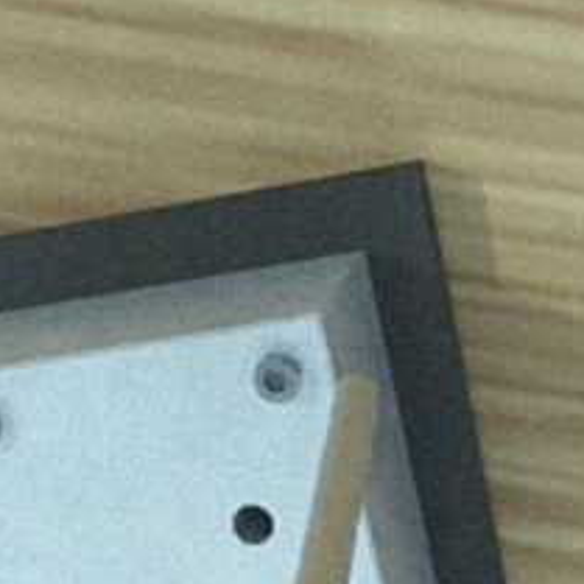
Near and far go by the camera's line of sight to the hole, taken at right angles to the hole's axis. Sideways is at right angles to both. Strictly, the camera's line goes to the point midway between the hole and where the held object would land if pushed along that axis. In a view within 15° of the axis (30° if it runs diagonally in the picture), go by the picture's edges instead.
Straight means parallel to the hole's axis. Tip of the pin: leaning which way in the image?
Left

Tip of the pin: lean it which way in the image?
Right

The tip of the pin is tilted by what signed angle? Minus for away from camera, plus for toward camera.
+1.8°

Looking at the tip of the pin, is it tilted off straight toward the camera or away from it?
Toward

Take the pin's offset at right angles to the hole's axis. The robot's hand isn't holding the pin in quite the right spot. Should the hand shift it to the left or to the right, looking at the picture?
It should shift it to the left.

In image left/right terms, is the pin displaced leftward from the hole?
No

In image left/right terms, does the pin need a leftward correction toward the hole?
Yes

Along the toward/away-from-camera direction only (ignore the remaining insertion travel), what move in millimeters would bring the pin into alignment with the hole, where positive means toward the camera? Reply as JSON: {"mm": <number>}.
{"mm": -22}
